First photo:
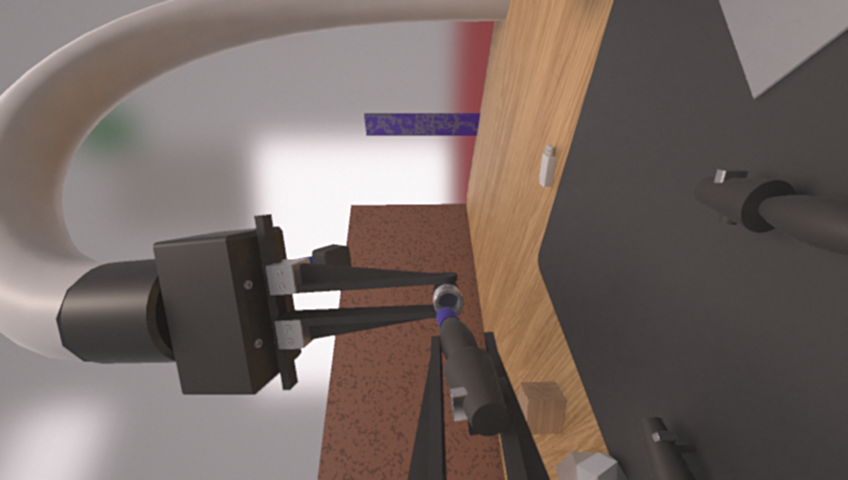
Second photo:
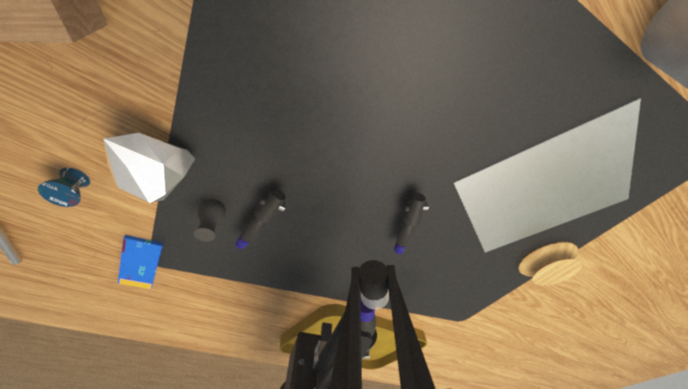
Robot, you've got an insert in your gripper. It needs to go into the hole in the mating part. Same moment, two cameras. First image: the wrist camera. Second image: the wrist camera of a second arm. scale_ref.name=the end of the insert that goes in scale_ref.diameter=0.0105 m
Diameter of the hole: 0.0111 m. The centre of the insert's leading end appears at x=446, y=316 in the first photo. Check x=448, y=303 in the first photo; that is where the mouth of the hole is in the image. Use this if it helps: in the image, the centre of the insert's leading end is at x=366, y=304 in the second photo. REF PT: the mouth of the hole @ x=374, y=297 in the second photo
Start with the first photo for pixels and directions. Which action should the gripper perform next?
Swing the insert's tail end 5.2° to the left and 5.9° nearer to the camera, pivoting on its tip. Move the insert 2.3 mm to the right and 4.9 mm nearer to the camera. Then slide it straight in.
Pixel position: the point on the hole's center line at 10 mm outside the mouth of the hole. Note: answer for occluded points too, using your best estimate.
x=450, y=309
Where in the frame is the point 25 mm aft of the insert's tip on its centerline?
x=456, y=339
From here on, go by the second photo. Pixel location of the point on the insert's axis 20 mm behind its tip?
x=365, y=318
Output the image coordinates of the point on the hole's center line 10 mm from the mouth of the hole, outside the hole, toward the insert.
x=375, y=306
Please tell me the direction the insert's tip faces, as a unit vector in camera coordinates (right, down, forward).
[-0.01, -0.69, -0.73]
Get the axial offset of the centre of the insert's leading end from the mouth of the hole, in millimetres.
4.5
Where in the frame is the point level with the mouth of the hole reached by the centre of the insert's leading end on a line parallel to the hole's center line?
x=366, y=300
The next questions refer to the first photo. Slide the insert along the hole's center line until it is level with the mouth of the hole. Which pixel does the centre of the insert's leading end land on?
x=446, y=313
